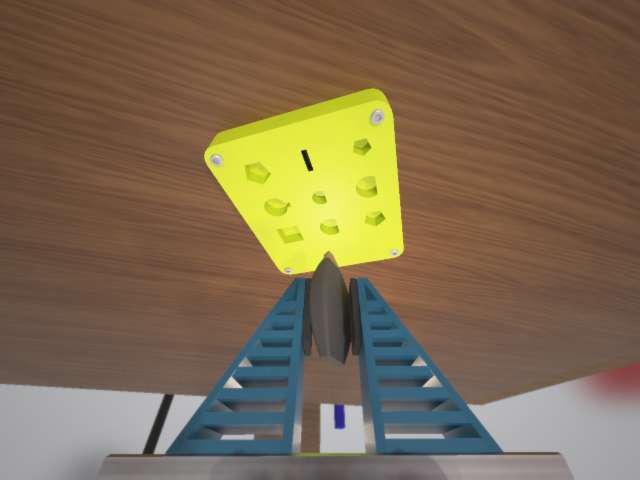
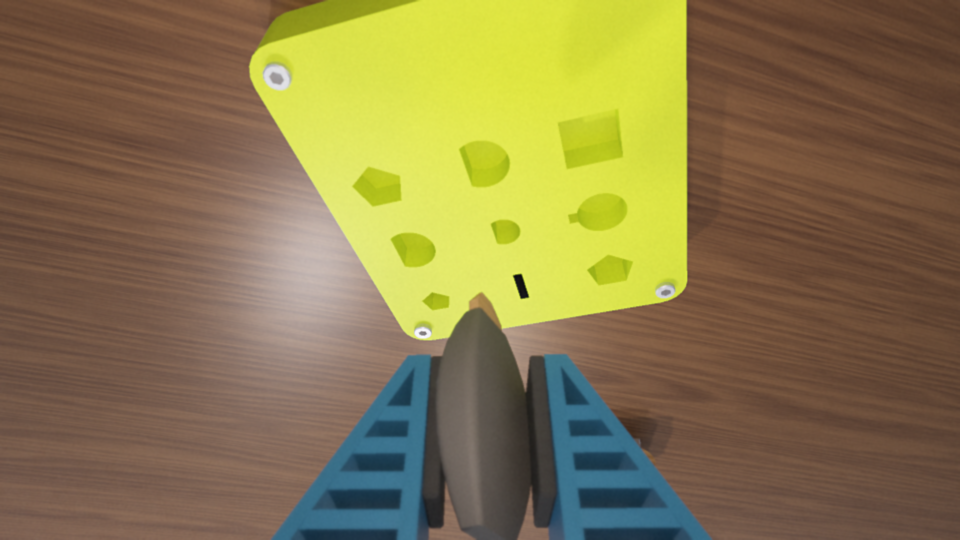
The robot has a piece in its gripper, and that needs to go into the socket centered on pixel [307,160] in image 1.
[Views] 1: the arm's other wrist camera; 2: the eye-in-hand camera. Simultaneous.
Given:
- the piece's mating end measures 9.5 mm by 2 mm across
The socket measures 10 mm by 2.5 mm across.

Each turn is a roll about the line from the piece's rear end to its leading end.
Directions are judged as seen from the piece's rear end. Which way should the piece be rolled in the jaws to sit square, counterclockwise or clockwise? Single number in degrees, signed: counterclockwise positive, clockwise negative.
-29.0
